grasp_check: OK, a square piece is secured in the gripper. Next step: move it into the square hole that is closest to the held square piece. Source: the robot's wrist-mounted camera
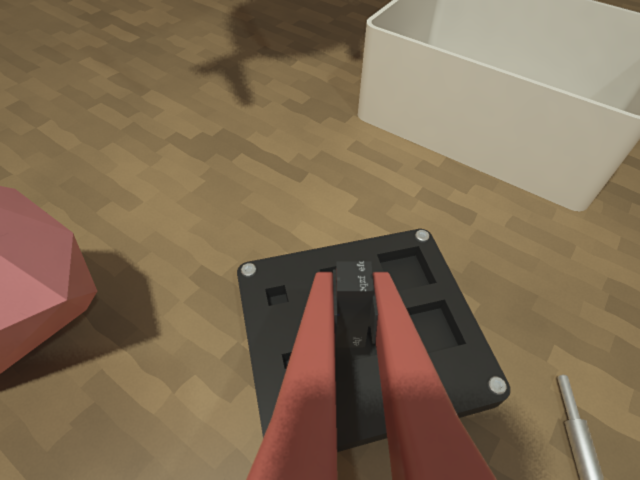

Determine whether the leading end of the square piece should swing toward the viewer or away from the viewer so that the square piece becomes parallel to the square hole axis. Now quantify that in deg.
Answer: away, 1°
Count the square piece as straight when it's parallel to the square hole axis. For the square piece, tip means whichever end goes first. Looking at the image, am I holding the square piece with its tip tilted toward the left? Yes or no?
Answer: No
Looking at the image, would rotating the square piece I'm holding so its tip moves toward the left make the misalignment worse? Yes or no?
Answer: No
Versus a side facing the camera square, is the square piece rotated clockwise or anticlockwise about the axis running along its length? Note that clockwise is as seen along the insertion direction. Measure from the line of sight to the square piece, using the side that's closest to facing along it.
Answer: anticlockwise
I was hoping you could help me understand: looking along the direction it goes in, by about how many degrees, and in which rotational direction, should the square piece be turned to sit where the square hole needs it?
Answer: 15° counterclockwise
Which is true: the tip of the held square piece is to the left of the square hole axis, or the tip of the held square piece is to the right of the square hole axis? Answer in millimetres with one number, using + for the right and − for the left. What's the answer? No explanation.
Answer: -6.1
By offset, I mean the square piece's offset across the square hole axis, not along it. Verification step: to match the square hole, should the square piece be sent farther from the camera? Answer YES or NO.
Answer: YES
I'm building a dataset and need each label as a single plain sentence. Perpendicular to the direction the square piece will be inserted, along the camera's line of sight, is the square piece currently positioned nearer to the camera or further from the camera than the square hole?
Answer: It is positioned nearer to the camera.
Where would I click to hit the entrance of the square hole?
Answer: (363, 342)
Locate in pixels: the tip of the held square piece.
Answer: (349, 333)
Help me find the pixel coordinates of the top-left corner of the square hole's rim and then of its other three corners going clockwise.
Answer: (344, 332), (373, 325), (383, 353), (353, 360)
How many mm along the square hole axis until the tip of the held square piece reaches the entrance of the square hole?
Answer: 14.1 mm
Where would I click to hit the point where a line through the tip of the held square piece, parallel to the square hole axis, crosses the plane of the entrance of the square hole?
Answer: (347, 349)
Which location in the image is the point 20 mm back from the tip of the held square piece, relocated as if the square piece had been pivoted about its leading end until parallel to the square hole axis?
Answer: (353, 308)
